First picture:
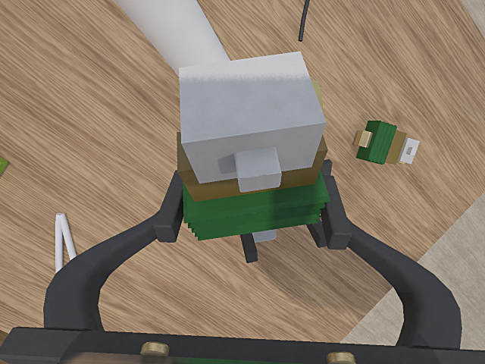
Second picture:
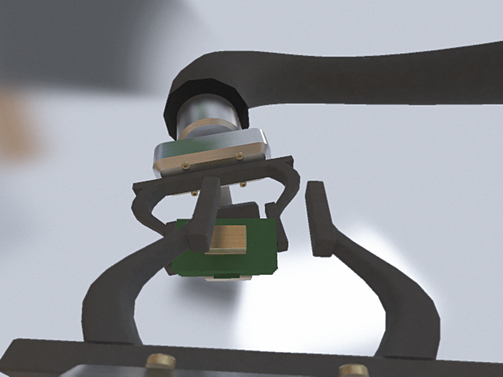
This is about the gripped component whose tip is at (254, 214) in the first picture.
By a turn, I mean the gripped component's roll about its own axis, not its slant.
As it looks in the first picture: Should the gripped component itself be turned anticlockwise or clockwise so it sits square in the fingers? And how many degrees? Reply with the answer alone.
11° clockwise

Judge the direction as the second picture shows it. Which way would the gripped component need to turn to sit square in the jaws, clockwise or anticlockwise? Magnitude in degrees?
11° anticlockwise

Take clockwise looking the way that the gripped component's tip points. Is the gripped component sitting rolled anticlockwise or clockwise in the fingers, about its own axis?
Anticlockwise
